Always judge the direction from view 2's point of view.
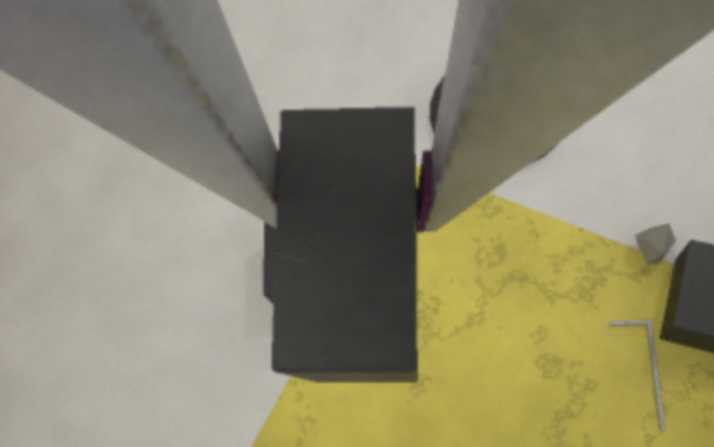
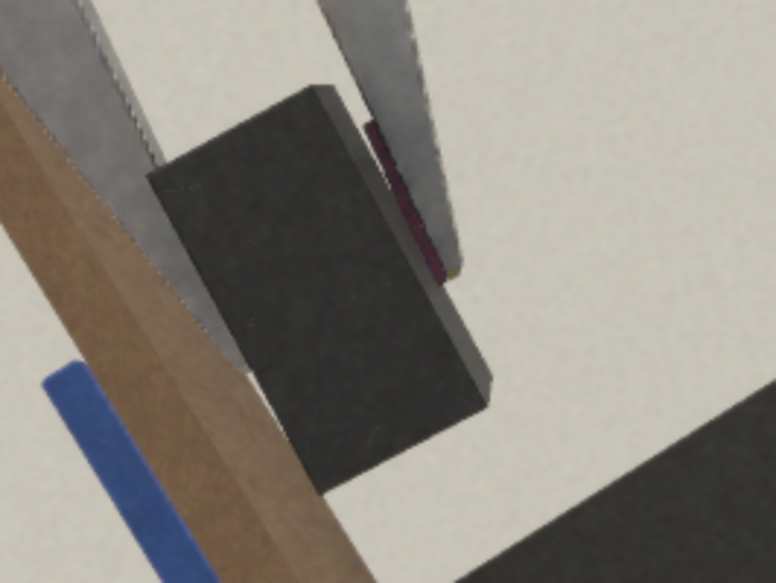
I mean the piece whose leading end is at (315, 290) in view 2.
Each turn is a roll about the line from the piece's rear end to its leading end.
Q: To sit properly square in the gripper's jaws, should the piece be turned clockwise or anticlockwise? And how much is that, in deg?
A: 3° clockwise

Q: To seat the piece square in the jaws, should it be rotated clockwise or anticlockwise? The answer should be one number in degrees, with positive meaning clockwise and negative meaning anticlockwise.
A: 3
